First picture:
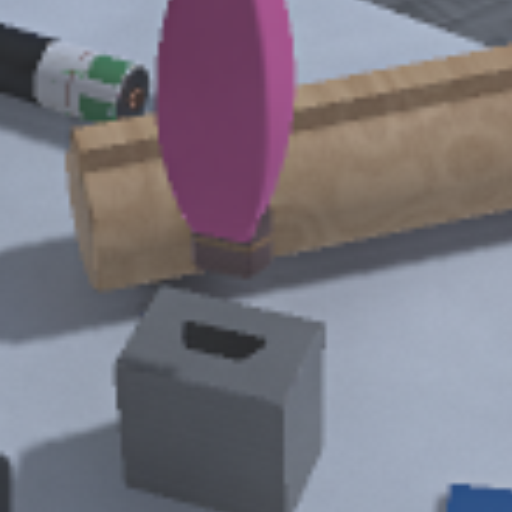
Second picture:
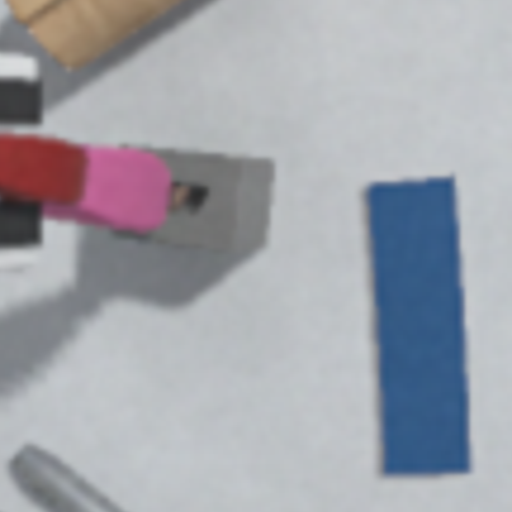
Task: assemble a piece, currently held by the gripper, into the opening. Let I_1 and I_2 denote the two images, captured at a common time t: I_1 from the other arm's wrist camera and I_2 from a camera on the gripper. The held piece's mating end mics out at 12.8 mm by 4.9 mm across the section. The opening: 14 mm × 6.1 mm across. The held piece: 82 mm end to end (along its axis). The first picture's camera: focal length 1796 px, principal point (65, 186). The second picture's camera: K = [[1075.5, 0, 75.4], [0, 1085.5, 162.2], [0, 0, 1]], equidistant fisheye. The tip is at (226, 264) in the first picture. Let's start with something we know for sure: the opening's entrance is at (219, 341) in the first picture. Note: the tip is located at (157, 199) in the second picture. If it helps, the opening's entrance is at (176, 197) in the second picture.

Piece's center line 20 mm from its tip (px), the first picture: (225, 151)
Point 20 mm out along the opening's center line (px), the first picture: (214, 242)
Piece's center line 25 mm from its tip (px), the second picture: (110, 189)
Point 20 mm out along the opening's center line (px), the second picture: (142, 198)
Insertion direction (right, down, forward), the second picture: [0.40, 0.02, 0.91]
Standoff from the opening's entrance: 16 mm
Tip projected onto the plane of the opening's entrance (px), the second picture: (183, 198)
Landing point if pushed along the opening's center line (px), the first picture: (229, 344)

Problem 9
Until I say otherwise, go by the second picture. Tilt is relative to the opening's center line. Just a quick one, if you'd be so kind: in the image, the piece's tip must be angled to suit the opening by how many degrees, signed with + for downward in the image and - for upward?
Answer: -4°

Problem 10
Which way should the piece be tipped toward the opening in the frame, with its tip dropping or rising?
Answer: rising

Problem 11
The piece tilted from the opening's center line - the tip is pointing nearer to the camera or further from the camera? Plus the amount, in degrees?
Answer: Further, 1 degree

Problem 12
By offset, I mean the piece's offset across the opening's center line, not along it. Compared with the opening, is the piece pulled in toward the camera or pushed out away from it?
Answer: Pulled in

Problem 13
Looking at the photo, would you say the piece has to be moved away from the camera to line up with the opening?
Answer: Yes

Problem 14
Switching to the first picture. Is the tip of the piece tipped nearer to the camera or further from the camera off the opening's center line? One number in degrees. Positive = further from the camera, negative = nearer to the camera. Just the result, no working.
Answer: -4

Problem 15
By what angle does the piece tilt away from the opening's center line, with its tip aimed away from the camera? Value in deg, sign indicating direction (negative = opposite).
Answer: -4
